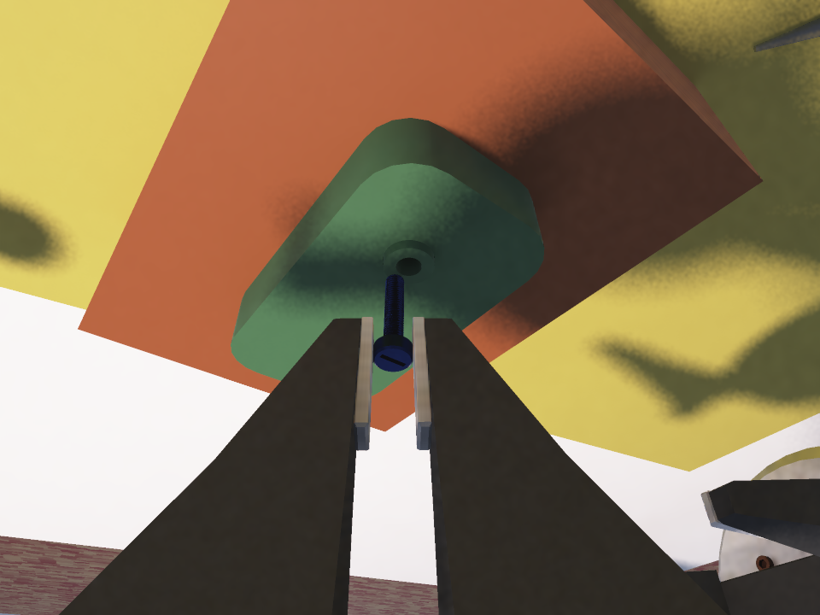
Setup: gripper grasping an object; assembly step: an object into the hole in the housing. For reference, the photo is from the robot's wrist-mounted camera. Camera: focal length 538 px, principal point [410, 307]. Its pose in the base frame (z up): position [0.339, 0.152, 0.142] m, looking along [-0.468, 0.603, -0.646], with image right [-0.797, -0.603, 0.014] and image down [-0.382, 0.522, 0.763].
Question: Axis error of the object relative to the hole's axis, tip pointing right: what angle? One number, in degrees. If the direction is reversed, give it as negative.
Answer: 1
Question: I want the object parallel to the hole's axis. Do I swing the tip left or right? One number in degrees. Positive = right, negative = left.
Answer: -1
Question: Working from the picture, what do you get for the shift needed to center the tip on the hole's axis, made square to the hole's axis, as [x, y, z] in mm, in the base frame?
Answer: [-1.2, -3.4, 0.0]
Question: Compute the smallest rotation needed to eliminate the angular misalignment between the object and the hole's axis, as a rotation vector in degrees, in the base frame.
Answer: [-3, -3, 0]
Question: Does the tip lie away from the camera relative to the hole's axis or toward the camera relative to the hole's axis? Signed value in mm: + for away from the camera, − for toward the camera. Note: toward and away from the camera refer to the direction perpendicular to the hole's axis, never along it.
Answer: 2
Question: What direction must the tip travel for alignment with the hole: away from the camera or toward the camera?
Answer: toward
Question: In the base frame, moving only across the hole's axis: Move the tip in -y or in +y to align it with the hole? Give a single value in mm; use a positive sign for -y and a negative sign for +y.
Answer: 3
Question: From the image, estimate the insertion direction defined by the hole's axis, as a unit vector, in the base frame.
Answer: [0.00, 0.00, -1.00]
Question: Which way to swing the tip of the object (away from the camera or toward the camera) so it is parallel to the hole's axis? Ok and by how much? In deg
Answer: toward, 4°
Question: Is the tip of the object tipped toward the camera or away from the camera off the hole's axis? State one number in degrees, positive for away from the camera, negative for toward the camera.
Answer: 4
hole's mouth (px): [408, 266]
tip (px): [394, 280]
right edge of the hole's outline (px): [421, 266]
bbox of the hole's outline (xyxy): [395, 257, 421, 275]
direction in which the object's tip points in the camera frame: [0.00, -0.71, 0.70]
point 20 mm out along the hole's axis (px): [410, 342]
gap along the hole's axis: 2 mm
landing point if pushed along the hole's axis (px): [395, 273]
